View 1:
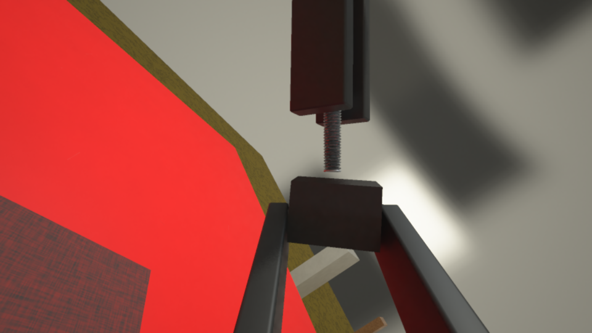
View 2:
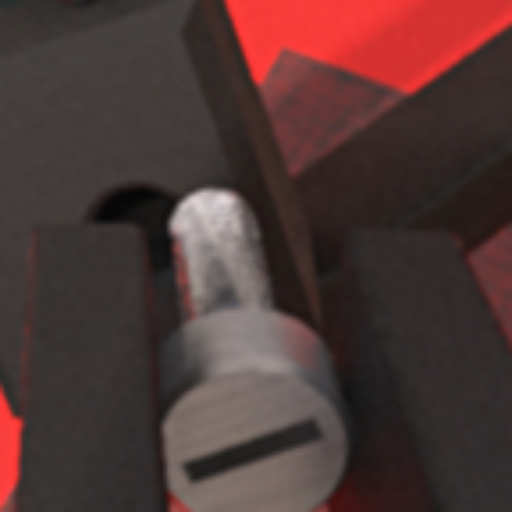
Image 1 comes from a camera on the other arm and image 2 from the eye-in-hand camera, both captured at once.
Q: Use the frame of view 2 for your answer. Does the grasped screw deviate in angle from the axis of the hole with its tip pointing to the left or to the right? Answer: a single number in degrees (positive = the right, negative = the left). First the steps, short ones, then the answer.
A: Tip at (213, 225)
20 mm back along its center line: (239, 379)
If it were straight, that would be at (211, 367)
The difference has a component of 29.3 px to the right
At about 17.2 px/mm, that's 29.3 / 17.2 = 1.7 mm
Its tail end leans asin(1.7 / 20) = 5° that way, so its tip points to the left
So: -5
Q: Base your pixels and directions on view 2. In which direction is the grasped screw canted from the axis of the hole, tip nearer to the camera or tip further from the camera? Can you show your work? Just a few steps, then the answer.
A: If it were straight, the grasped screw would be seen about 24° from end-on
It's seen about 27° from end-on
Its tail end leans 27 - 24 = 3° further from the camera, so its tip points nearer to the camera
So: nearer
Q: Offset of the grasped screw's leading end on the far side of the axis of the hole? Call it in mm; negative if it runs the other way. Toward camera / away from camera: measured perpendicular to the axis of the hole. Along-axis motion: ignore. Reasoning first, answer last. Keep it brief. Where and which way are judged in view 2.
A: View 2: tip at (213, 225), hole at (139, 236)
View 1: tip at (332, 171), hole at (332, 180)
Let g be the gap along the axis, d the offset away from view 2's camera, and s the offset to the right in view 2
s ≈ 5.2 mm
In view 2 it looks -1.4 mm out along the axis: 0.42 g + 0.9 d - 0.05 s = -1.4
In view 1 it looks 2.8 mm out along the axis: 1.0 g - 0.04 d + 0.08 s = 2.8
Solving: g = 2.3 mm, d = -2.3 mm
So: -2.3
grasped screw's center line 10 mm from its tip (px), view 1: (332, 141)
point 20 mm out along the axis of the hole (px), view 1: (335, 124)
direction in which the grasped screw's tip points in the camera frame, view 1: [-0.01, 1.00, -0.07]
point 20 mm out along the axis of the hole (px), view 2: (123, 374)
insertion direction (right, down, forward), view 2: [0.14, -0.31, 0.94]
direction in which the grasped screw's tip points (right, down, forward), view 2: [0.05, -0.34, 0.94]
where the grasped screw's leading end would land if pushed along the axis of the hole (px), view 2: (213, 212)
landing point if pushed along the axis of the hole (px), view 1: (331, 178)
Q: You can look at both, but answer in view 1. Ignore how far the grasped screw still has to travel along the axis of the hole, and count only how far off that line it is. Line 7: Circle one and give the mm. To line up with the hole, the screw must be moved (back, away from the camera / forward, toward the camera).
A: Back, away from the camera, 5.7 mm
